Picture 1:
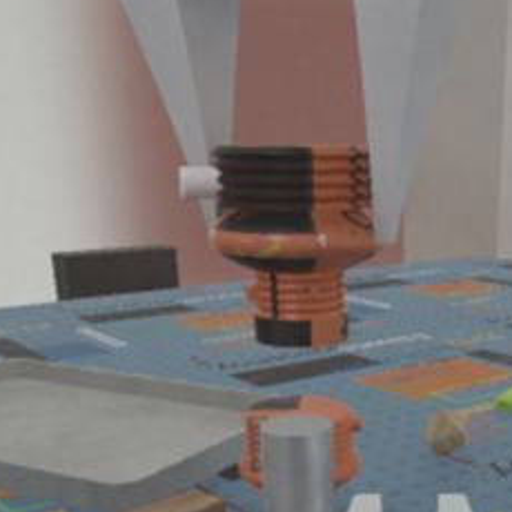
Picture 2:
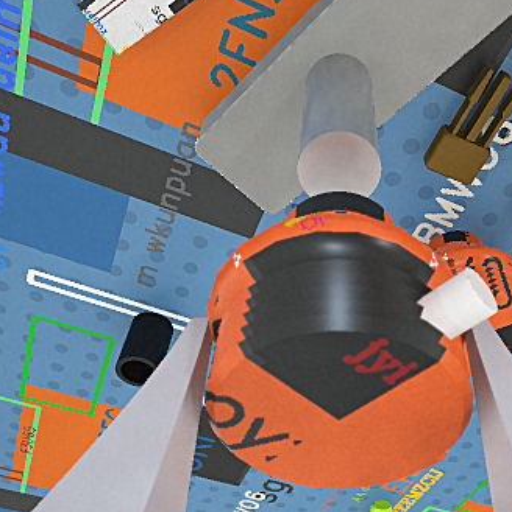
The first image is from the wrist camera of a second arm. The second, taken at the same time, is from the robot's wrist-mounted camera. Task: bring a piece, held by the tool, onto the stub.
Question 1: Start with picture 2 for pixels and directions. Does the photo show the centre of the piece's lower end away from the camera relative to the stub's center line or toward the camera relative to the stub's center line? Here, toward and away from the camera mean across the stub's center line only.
away
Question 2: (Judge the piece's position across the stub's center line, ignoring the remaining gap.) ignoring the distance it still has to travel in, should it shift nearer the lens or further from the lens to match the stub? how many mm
nearer the lens, 5.0 mm
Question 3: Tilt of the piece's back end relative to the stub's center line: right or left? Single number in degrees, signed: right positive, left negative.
0
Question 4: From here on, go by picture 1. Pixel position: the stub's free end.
(295, 425)
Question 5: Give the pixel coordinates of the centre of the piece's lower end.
(301, 338)
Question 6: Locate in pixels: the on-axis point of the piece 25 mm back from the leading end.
(298, 254)
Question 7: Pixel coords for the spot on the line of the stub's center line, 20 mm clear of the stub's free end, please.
(293, 362)
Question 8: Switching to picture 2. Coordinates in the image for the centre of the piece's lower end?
(338, 242)
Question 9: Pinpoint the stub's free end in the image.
(339, 170)
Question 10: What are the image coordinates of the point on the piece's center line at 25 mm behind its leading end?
(338, 309)
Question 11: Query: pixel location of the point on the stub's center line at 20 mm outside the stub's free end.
(339, 210)
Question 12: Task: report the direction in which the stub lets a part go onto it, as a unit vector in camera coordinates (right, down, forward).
[0.01, -0.67, 0.75]
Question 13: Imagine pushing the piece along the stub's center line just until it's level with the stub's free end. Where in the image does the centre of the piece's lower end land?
(338, 187)
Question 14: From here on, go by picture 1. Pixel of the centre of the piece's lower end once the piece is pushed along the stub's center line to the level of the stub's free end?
(304, 421)
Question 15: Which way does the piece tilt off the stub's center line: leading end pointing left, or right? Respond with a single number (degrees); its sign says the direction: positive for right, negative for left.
0
